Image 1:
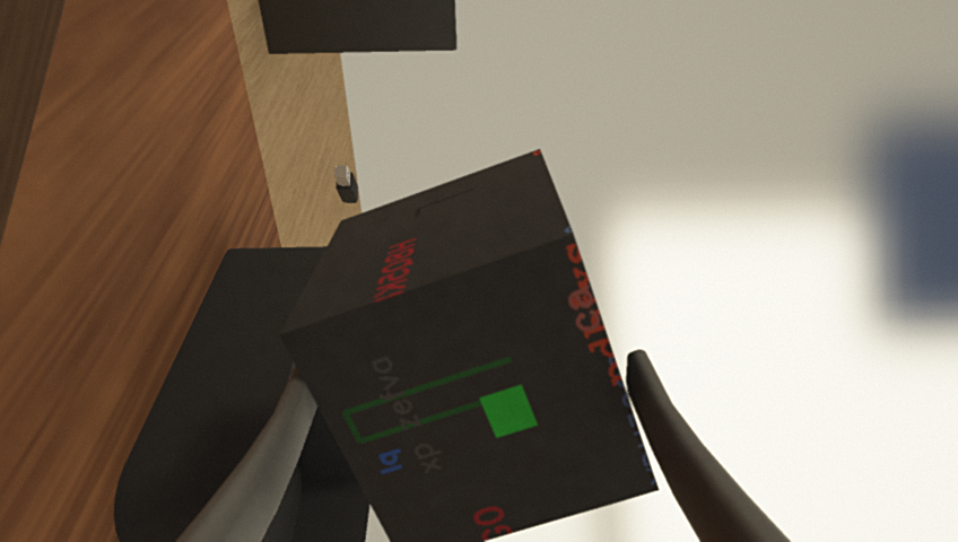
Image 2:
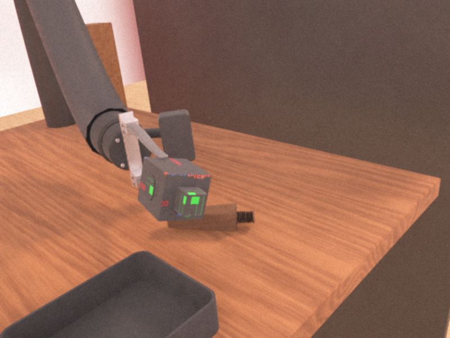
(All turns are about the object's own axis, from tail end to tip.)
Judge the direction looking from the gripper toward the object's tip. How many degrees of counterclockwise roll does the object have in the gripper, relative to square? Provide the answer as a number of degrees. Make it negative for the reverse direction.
19
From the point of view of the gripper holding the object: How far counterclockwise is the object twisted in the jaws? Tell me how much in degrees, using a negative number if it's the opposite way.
19
